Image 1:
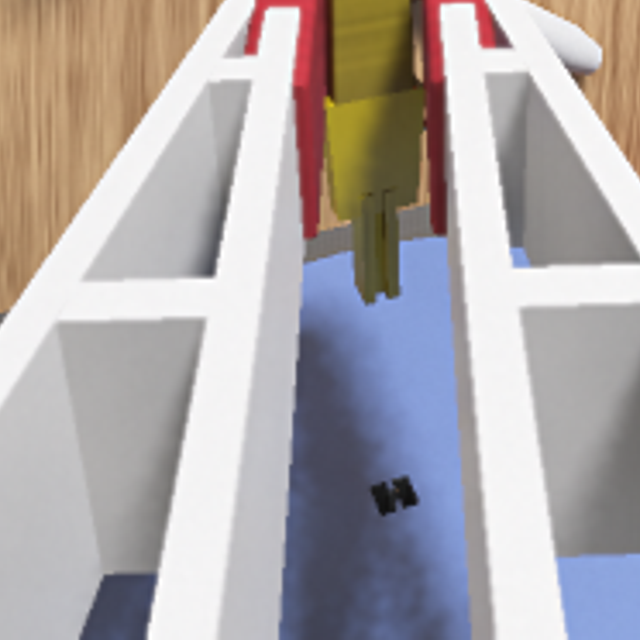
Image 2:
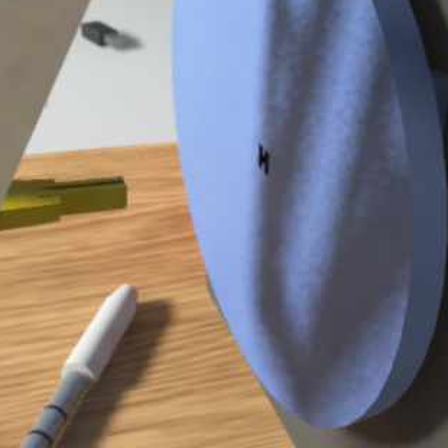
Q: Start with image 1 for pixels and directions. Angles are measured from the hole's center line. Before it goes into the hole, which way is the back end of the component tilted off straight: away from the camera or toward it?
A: The back end is tilted 2.9° toward the camera.
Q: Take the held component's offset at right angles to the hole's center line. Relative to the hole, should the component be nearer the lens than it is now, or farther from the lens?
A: Nearer
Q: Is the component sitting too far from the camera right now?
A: Yes
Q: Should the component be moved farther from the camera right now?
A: No
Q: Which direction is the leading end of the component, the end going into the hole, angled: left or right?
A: left
